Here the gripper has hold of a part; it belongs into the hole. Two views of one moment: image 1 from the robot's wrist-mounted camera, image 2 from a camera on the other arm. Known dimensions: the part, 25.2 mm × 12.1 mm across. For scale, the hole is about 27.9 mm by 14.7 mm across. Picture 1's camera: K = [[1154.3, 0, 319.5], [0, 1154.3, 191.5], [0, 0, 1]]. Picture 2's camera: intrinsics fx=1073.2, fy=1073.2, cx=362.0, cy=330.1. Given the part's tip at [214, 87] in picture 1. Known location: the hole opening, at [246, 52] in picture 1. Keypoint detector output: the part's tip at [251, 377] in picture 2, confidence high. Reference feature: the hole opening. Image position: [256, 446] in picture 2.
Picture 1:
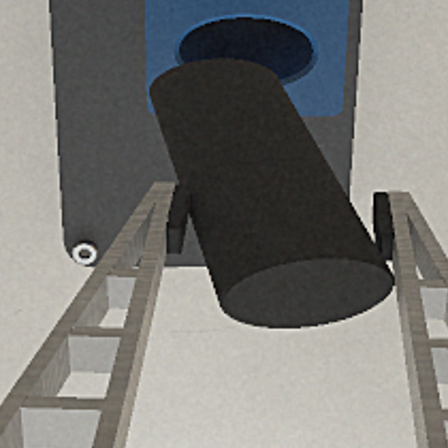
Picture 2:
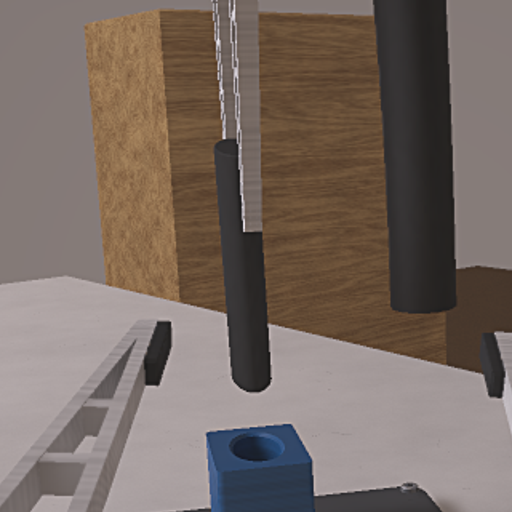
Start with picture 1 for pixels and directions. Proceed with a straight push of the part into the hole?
No. Tilt the part's rear end 10° left and 3° to the near side, pivoting on its tip. Shift the part 7 mm right and 1 mm to the far side. Then slide it straight in.
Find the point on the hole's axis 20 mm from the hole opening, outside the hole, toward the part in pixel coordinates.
[250, 89]
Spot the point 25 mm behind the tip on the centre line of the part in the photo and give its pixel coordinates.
[241, 145]
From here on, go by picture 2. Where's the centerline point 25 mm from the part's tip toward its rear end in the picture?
[246, 301]
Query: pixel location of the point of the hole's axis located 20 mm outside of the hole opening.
[253, 383]
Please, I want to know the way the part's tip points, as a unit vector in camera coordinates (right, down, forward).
[0.03, 0.93, 0.37]
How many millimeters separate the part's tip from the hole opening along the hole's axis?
20 mm
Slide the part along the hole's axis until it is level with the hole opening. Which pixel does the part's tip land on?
[255, 439]
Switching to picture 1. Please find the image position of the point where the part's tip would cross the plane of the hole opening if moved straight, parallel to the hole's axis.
[213, 50]
